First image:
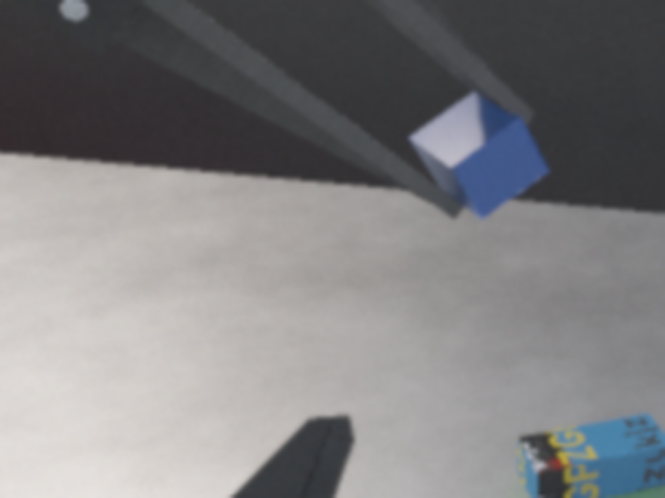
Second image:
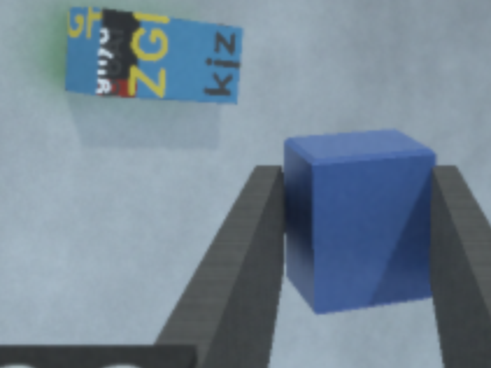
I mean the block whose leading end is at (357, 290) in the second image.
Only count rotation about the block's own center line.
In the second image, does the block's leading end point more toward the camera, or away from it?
away

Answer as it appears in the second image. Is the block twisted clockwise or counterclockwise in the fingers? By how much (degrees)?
20° counterclockwise

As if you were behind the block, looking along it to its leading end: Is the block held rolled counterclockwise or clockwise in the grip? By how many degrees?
20° counterclockwise

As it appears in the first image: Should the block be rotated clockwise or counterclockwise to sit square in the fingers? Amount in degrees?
20° counterclockwise
